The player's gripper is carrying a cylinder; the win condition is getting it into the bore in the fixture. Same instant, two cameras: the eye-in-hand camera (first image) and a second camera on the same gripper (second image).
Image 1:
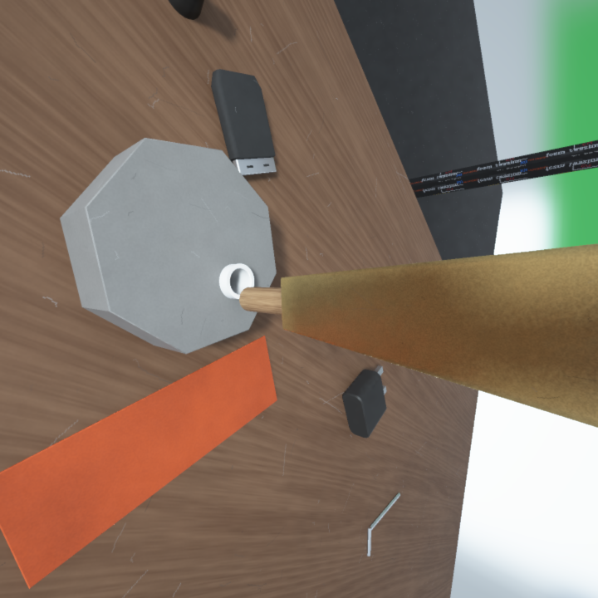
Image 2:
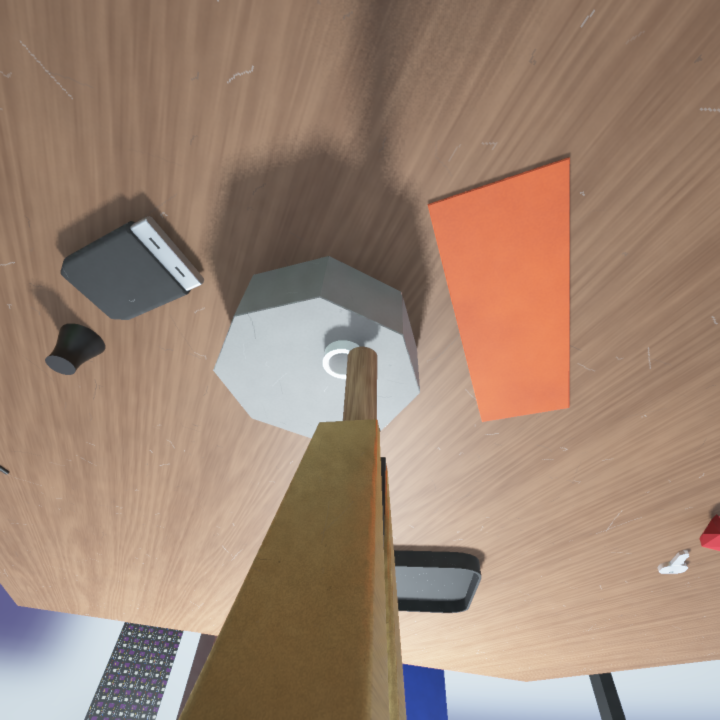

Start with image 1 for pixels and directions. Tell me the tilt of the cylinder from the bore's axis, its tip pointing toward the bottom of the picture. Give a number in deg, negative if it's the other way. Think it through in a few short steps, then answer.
Tip at (249, 298)
10 mm back along its center line: (263, 300)
If it were straight, that would be at (265, 299)
The difference has a component of 0.3 px toward the bottom of the picture
At about 2.39 px/mm, that's 0.3 / 2.39 = 0.1 mm
Its rear end leans asin(0.1 / 10) = 1° that way, so its tip points toward the top of the picture
Final answer: -1
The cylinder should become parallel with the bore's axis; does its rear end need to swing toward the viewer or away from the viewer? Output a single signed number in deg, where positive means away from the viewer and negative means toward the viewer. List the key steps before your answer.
Tip at (249, 298)
10 mm back along its center line: (263, 300)
If it were straight, that would be at (265, 299)
The difference has a component of 1.5 px toward the viewer
At about 1.73 px/mm, that's 1.5 / 1.73 = 0.9 mm
Its rear end leans asin(0.9 / 10) = 5° that way, so its tip points away from the viewer
Final answer: 5
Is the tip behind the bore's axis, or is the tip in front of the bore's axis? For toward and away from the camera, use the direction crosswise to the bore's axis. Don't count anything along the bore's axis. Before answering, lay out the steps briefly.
Image 1: tip at (249, 298), bore at (241, 281)
Image 2: tip at (362, 356), bore at (343, 364)
Let g be the gap along the axis, d the offset away from image 1's camera, and s the offset downward in image 1
s ≈ 7.5 mm
In image 1 it looks 3.6 mm out along the axis: 0.64 g + 0.77 d - 0.03 s = 3.6
In image 2 it looks -3.6 mm out along the axis: 0.71 g - 0.69 d - 0.13 s = -3.6
Solving: g = 0.6 mm, d = 4.4 mm
Final answer: behind
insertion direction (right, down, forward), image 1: [-0.77, -0.04, 0.64]
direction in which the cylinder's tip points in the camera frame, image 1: [-0.71, -0.05, 0.71]
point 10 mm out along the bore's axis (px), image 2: (340, 384)
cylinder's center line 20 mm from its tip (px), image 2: (360, 403)
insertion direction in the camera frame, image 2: [0.06, -0.70, 0.71]
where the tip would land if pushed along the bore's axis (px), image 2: (362, 355)
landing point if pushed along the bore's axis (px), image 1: (248, 298)
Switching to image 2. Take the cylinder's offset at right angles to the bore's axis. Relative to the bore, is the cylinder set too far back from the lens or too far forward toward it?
Too far forward toward the lens, 5.6 mm.
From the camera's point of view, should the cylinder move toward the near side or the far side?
Toward the far side.
